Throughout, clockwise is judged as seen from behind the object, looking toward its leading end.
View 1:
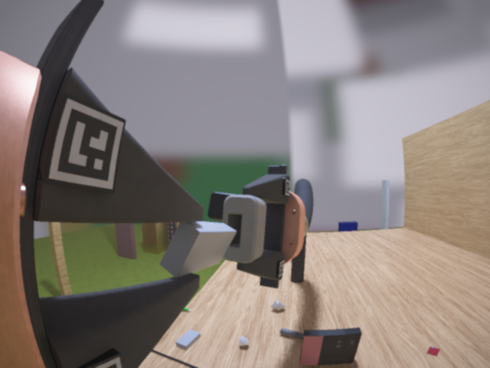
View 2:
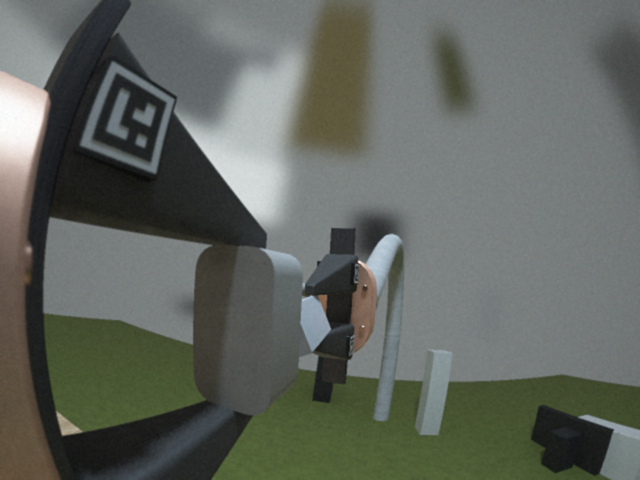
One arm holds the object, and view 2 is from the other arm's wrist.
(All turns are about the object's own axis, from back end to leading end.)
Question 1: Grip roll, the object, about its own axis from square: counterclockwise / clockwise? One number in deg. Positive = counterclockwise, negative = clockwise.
-25
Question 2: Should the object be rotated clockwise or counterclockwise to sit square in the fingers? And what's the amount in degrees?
counterclockwise, 25°
